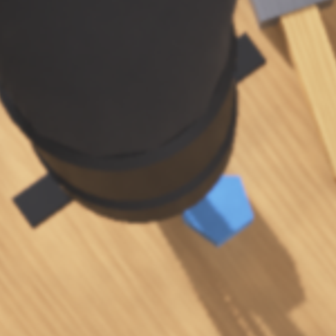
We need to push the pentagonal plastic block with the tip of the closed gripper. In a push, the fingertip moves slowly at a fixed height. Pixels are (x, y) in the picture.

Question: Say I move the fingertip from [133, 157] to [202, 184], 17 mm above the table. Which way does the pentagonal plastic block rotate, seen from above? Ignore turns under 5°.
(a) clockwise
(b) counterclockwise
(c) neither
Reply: a
